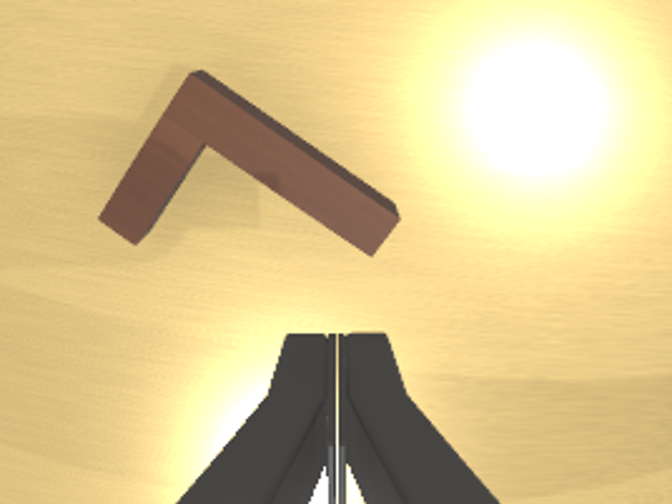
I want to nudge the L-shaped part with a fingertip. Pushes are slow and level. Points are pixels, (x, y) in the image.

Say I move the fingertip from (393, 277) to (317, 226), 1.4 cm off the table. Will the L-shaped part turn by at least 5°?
No
